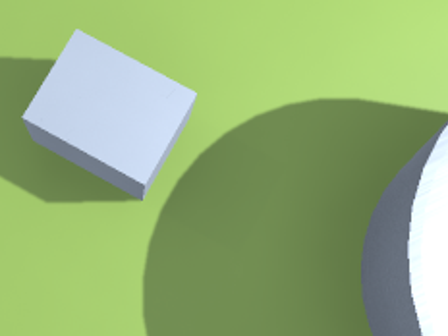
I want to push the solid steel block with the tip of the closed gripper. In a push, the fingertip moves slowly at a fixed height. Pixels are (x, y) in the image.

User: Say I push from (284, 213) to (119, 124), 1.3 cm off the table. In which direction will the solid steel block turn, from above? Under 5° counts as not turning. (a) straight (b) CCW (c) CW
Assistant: a
